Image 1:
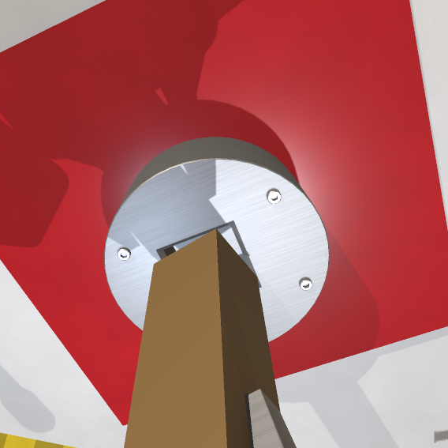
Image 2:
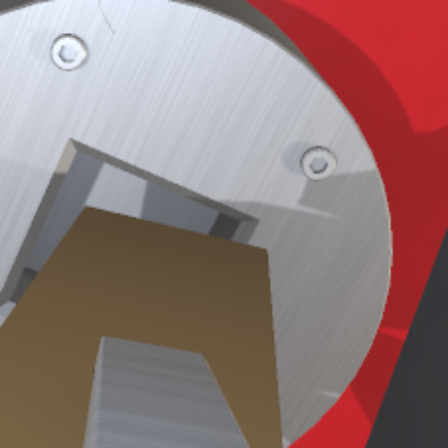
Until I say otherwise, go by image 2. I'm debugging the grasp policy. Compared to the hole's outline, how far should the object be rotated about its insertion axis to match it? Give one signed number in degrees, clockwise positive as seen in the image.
12°
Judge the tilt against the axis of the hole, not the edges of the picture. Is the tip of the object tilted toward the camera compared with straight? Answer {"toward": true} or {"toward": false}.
{"toward": false}
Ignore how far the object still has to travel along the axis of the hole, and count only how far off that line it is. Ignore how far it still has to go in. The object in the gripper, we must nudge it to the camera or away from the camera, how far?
To the camera, 3.0 mm.
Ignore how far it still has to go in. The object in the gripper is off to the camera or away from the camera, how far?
Away from the camera, 3.0 mm.
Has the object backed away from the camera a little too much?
Yes
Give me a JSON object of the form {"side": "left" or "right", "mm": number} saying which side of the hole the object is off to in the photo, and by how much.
{"side": "right", "mm": 4.7}
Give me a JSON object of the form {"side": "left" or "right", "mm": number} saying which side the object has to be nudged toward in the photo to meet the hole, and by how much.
{"side": "left", "mm": 4.7}
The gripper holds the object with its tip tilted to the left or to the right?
The tip is tilted to the right.
